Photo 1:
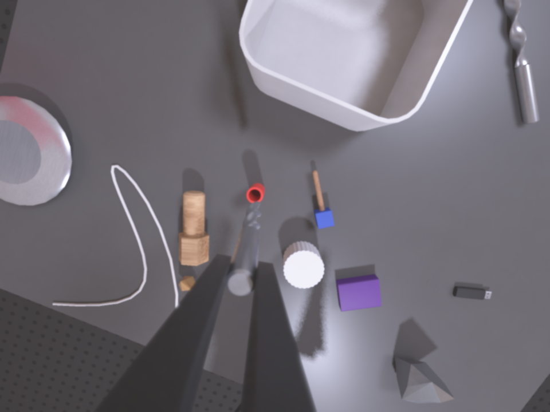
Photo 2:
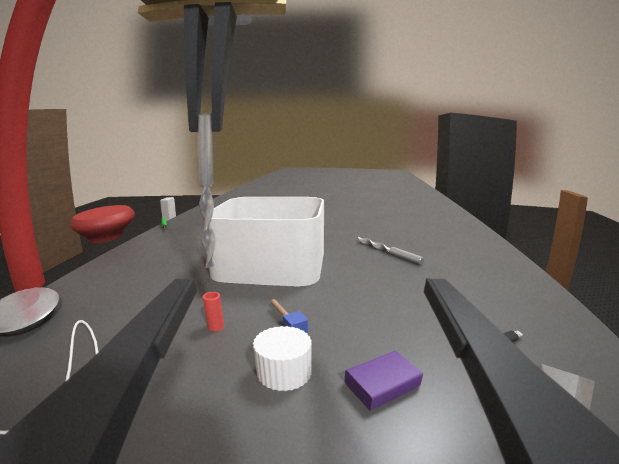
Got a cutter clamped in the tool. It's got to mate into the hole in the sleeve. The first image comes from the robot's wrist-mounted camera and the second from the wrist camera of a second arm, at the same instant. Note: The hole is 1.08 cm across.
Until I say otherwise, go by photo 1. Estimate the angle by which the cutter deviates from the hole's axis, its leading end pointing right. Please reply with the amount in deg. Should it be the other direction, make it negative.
-2.3
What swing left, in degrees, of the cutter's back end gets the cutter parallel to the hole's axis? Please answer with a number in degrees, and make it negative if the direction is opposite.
2.3
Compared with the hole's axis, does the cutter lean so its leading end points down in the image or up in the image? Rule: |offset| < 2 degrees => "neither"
up
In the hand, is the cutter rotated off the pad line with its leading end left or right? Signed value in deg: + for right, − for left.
0.0
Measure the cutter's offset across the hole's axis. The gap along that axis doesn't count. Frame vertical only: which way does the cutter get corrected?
Toward the top
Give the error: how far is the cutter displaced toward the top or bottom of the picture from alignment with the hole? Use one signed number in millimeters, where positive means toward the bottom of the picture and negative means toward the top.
+4.1 mm
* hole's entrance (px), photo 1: (254,195)
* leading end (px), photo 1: (255,206)
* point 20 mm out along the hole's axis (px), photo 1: (252,199)
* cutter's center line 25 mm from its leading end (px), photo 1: (253,215)
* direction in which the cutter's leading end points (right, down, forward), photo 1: [-0.03, -0.23, 0.97]
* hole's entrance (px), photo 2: (211,295)
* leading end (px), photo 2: (210,265)
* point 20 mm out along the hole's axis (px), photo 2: (208,272)
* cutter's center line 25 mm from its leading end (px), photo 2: (208,234)
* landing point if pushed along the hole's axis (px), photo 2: (214,297)
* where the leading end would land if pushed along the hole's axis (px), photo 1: (257,200)
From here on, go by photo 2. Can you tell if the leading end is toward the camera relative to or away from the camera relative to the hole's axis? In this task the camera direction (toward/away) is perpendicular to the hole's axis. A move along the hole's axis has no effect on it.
toward
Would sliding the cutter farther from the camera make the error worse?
No
